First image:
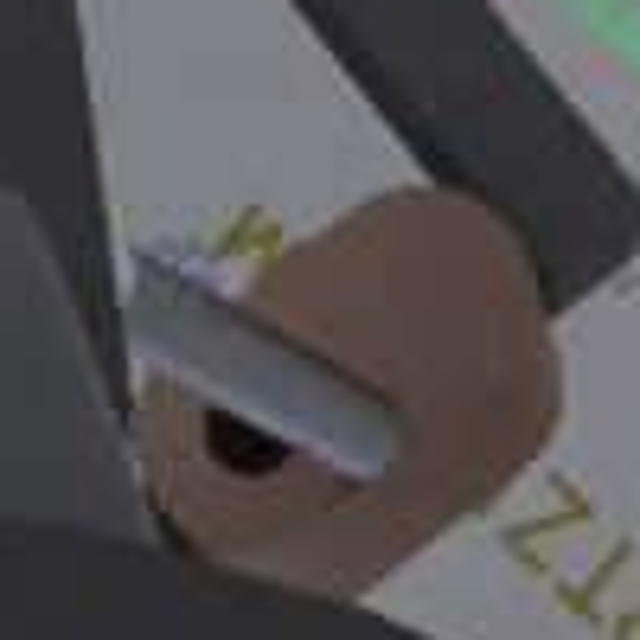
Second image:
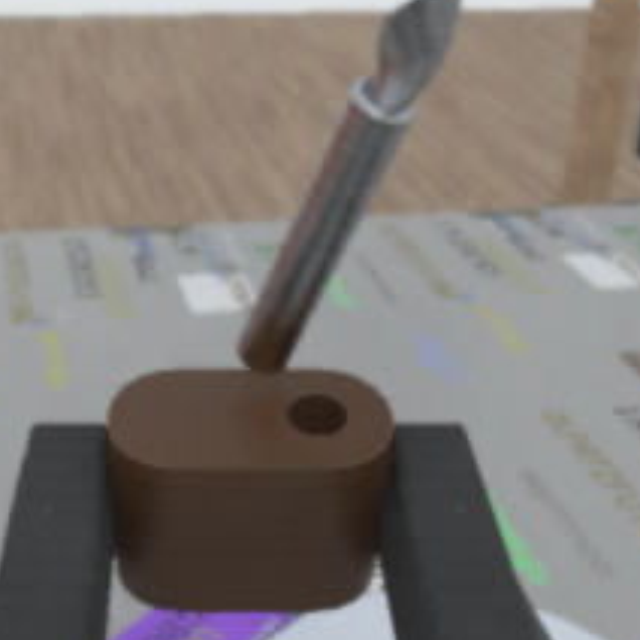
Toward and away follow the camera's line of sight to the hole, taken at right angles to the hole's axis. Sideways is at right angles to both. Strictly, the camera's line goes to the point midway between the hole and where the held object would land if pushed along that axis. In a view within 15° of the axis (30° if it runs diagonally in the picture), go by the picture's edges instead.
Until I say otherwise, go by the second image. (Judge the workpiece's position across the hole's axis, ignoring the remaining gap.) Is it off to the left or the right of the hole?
left

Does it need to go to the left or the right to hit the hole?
right

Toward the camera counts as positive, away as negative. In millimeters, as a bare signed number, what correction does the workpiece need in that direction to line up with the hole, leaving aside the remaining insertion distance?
4.6

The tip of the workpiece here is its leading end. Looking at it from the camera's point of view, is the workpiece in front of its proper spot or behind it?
behind

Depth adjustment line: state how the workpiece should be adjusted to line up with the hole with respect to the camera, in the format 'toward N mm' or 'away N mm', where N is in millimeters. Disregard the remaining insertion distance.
toward 4.6 mm

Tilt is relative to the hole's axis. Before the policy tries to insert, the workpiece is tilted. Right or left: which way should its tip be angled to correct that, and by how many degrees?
Right, 16 degrees

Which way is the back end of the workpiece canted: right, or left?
It's canted right.

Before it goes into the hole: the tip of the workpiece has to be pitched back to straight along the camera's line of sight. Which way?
Toward the lens

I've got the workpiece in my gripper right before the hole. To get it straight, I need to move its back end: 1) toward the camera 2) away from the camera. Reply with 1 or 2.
2
